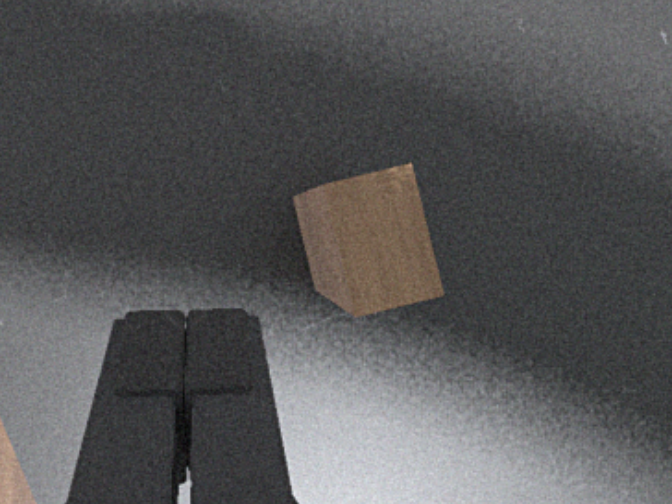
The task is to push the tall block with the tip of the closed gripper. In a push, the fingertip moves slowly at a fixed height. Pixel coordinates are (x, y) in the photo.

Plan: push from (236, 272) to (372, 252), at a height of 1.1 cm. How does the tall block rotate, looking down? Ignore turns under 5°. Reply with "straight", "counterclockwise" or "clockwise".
counterclockwise
